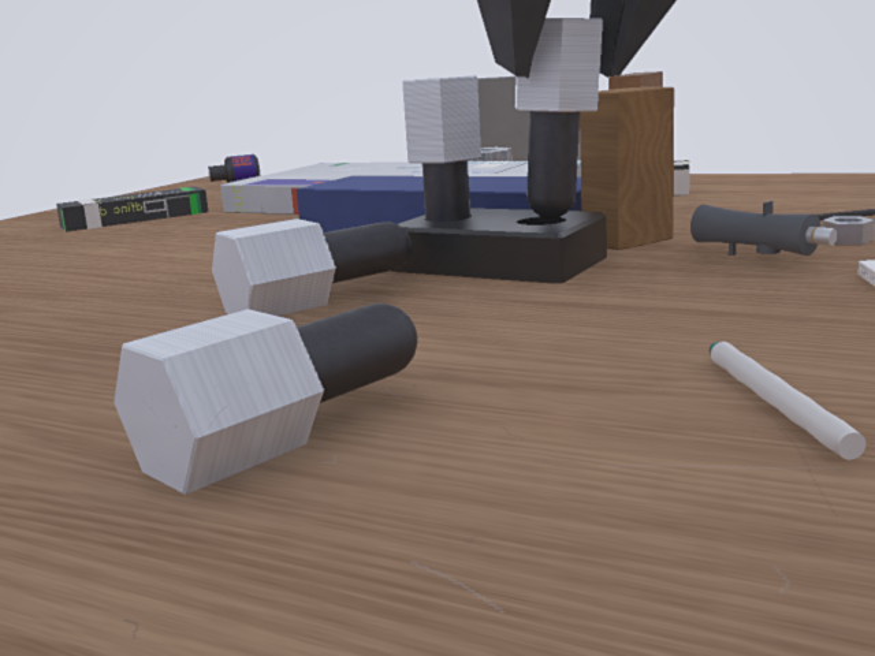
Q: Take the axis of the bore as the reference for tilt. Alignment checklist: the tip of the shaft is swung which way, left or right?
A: left
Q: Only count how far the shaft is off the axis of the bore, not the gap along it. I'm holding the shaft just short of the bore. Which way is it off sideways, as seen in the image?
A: Right.
